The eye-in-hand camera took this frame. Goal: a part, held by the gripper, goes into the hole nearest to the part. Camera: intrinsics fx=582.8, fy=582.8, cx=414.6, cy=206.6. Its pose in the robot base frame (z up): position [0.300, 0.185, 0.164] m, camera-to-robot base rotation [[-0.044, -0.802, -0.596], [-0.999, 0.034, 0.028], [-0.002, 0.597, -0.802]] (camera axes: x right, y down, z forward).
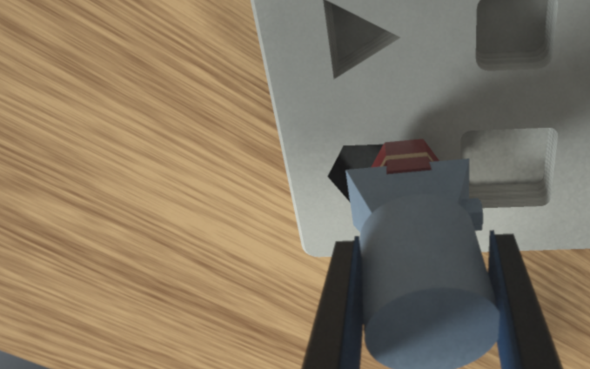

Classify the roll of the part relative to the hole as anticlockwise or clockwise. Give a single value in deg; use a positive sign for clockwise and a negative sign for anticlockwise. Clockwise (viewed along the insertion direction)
0
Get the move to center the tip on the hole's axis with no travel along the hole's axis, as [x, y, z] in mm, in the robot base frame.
[-5.3, 11.7, 0.0]
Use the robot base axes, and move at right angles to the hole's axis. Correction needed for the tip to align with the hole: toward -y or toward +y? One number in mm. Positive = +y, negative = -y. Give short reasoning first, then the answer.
Move to the right ≈ -10.9 mm, along [-0.14, -0.99, 0.00]
Move away from the viewer ≈ 6.8 mm, along [-0.99, 0.14, 0.00]
y: -10.9 × -0.99 + 6.8 × 0.14 = 11.7 mm
So: 11.7
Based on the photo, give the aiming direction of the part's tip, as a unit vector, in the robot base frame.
[0.00, 0.11, -0.99]
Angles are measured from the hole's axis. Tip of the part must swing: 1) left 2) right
2
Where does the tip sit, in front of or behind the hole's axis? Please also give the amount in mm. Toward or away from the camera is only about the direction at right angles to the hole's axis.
in front, 6.8 mm
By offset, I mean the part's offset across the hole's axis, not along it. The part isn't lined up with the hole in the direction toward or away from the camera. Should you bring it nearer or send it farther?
Farther
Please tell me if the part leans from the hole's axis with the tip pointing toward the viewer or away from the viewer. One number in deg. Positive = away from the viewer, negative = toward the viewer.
1
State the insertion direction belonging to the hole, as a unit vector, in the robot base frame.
[0.00, 0.00, -1.00]
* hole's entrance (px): (367, 175)
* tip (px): (405, 167)
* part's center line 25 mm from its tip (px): (414, 220)
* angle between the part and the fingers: 5°
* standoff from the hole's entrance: 4.7 mm
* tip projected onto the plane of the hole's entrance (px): (405, 158)
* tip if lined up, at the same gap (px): (366, 184)
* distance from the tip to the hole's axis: 12.8 mm
